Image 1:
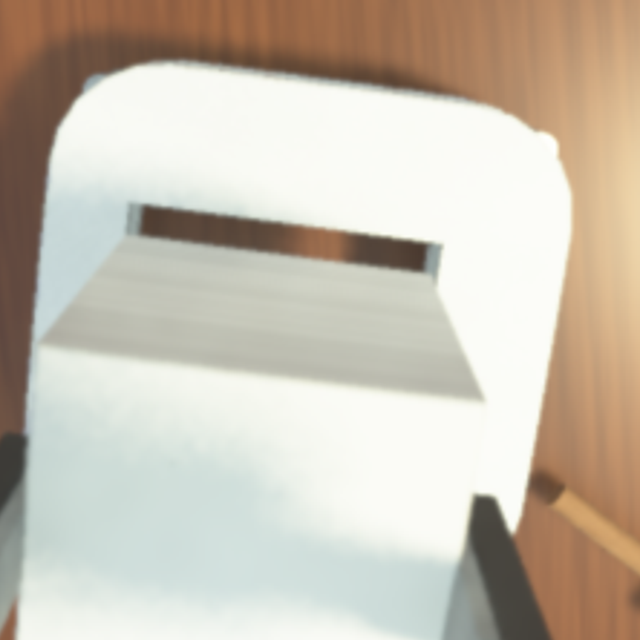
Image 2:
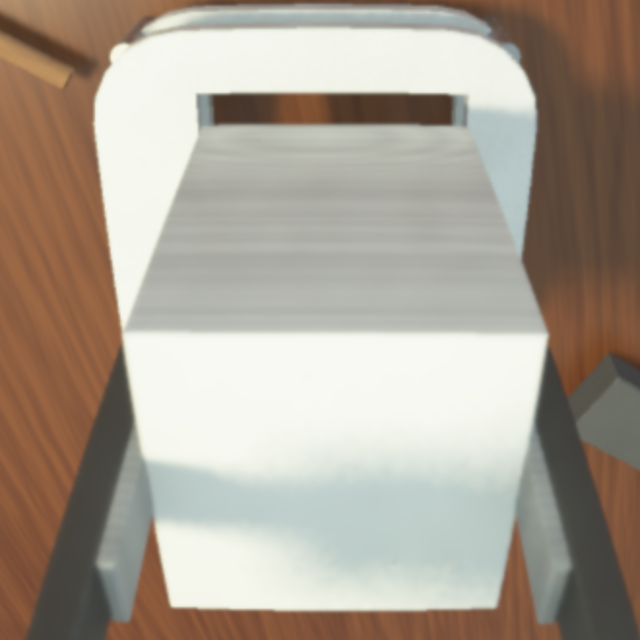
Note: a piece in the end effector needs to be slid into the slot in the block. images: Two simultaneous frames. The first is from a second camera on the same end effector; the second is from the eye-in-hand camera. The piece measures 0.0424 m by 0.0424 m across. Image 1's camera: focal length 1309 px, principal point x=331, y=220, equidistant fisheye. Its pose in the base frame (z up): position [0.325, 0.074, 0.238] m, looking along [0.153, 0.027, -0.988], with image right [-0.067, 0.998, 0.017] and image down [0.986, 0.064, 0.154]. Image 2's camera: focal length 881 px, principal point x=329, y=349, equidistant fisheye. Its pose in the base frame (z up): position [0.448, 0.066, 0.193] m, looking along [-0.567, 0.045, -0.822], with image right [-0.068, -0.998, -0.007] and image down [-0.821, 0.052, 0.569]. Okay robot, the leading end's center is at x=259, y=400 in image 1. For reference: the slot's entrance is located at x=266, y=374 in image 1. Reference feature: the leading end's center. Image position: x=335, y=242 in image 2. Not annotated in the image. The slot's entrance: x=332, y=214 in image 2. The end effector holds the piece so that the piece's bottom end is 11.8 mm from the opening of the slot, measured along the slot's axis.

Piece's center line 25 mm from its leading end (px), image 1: x=251, y=459
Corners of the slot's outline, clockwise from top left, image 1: x=128, y=201, x=444, y=242, x=397, y=535, x=98, y=497
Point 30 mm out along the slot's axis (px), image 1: x=259, y=437
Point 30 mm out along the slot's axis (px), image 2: x=331, y=301
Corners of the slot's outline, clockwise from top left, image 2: x=195, y=93, x=469, y=94, x=451, y=323, x=212, y=322
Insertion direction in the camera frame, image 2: [0.01, -0.57, 0.82]
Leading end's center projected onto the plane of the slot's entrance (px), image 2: x=335, y=211
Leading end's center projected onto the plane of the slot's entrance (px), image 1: x=262, y=377
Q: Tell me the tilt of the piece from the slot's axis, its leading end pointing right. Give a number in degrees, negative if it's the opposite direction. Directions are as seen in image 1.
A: 0.1
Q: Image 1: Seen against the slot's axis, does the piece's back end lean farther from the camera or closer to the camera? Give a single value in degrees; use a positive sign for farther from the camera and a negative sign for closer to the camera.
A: 0.4
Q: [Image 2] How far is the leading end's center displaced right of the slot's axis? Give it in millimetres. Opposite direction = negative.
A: 0.6
